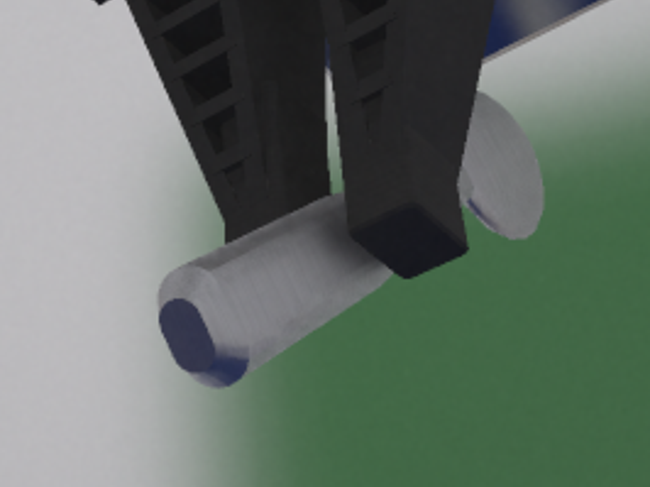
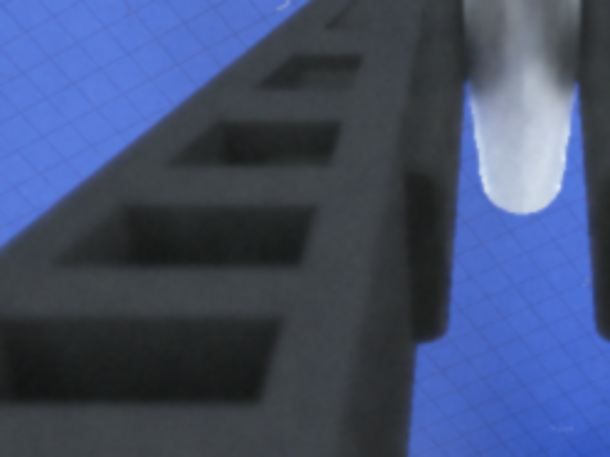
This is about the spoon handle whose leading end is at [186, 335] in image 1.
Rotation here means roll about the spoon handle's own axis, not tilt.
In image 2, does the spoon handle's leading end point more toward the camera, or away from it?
away
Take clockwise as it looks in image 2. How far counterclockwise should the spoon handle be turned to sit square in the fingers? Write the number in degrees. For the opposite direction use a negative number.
-1
